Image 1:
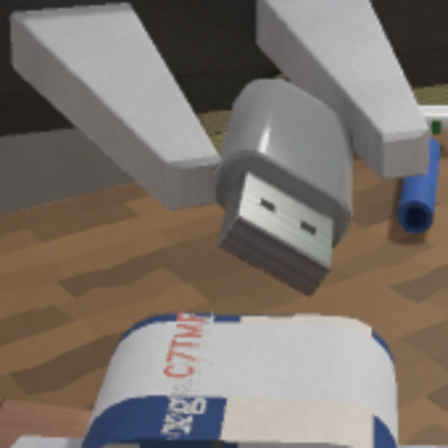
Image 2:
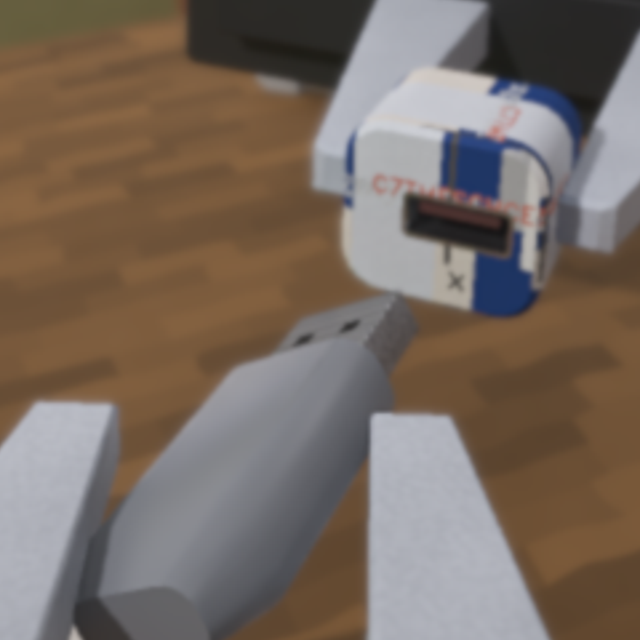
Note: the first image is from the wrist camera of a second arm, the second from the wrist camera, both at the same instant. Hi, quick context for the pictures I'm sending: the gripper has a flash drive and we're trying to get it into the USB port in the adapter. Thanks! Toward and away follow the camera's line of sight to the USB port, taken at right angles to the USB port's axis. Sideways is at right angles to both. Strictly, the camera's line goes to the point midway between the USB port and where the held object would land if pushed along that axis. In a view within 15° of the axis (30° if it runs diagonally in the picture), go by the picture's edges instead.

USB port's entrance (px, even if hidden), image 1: [231, 417]
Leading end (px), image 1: [274, 257]
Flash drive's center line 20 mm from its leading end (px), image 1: [285, 175]
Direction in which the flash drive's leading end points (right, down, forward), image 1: [0.00, 0.31, -0.95]
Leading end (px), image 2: [359, 323]
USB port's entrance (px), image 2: [456, 224]
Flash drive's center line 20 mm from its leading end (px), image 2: [271, 446]
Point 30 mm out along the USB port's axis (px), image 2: [362, 370]
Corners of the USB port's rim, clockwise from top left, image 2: [407, 195], [510, 217], [507, 254], [405, 231]
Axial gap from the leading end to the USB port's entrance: 25.6 mm
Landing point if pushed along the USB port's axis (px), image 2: [440, 206]
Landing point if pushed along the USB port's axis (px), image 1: [254, 399]
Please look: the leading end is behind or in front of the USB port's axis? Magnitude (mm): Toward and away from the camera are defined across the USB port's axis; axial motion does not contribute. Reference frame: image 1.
2.2 mm in front
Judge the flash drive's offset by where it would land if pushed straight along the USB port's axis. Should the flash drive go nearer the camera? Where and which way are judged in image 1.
No
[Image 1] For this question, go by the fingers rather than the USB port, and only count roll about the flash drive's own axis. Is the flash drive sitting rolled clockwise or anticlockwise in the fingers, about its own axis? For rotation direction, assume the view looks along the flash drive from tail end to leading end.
Anticlockwise
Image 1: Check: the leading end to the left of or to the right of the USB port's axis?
Right
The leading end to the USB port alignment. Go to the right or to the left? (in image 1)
Left
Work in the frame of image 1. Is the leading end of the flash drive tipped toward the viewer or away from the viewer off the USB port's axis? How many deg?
1° away
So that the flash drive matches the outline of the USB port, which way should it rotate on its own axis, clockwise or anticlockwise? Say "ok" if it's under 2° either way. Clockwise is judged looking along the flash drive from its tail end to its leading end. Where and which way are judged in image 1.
Clockwise
